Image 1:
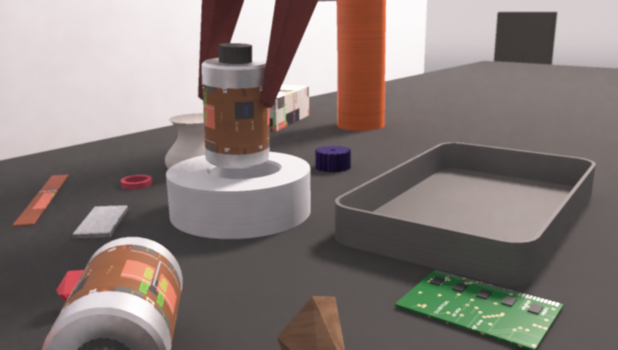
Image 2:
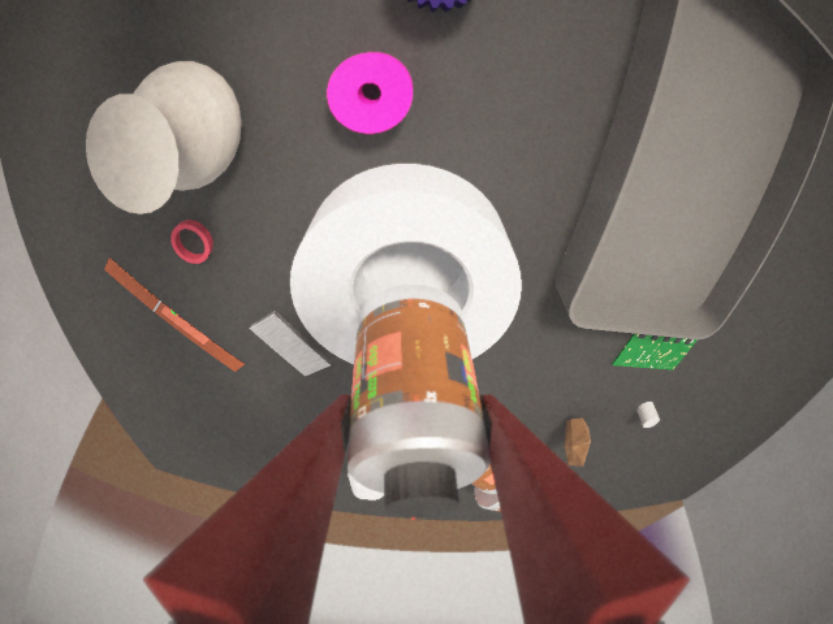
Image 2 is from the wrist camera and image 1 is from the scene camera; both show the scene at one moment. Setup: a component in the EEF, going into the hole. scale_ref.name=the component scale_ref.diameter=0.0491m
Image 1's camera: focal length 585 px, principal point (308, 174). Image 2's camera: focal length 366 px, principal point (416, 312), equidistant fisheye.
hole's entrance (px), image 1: (244, 168)
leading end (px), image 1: (237, 159)
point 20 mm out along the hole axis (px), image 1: (243, 143)
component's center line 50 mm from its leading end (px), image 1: (236, 95)
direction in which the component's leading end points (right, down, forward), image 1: [-0.02, 0.94, 0.33]
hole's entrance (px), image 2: (411, 295)
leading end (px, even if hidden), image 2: (410, 322)
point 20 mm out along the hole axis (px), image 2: (410, 324)
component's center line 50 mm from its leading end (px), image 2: (416, 415)
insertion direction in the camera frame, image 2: [0.00, -0.66, 0.75]
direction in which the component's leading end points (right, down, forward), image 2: [-0.05, -0.68, 0.73]
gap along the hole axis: 9.4 mm
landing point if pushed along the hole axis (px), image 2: (410, 309)
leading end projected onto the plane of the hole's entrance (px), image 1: (238, 170)
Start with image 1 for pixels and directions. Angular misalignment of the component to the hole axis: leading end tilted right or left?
left
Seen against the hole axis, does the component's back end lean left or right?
right
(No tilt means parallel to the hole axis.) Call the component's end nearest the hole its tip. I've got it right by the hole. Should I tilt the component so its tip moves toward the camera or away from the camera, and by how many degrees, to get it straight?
Tip toward the camera, 3°
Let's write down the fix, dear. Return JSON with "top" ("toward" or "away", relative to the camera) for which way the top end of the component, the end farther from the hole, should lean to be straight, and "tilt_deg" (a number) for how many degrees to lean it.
{"top": "away", "tilt_deg": 3}
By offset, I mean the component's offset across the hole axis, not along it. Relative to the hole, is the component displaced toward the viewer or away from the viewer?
Toward the viewer
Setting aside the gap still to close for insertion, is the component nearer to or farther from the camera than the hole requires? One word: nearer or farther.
nearer
